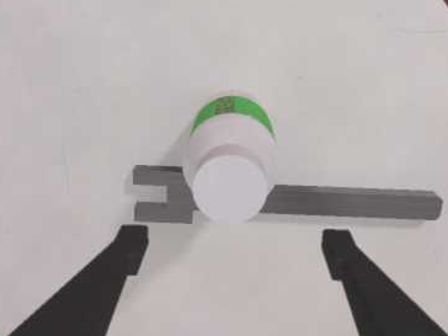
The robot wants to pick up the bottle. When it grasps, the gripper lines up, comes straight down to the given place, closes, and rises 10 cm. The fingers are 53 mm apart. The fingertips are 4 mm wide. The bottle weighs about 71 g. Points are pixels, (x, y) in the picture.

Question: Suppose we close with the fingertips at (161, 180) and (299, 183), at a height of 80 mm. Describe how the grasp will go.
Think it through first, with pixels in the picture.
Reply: Way in: clear.
The fingers overlap it by 5 mm from their tips.
Width at the pads: 27 mm
Once gripped, the pads press on it head-on.
Weight: about 71 g
Center of mass: (231, 149), 4 mm horizontally from the middle of where it's gripped
The pads can hold that.
Answer: It's held firmly, and lifts cleanly.
